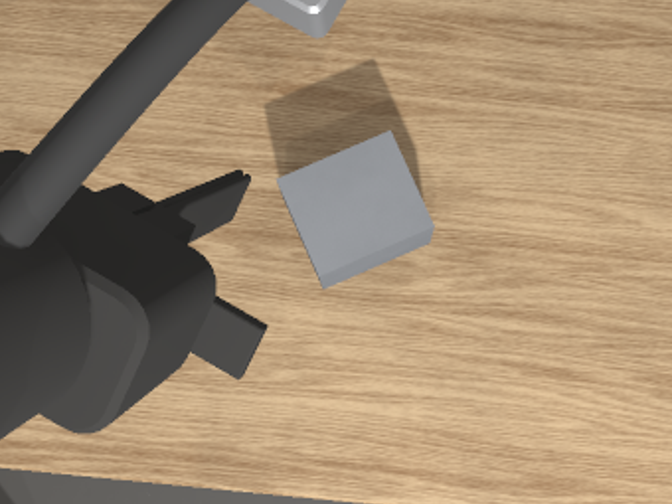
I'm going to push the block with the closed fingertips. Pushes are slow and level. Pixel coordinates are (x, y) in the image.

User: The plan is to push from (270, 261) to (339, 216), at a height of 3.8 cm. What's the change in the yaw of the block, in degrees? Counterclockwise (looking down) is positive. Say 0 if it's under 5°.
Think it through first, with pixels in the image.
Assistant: In the image, it goes mostly right.
The center of mass is at (355, 212). Projected to the push's height, it's at (355, 206).
The push's line passes through the center of mass.
Pushing right, through the center of mass, slides it with almost no turn.
Answer: 0
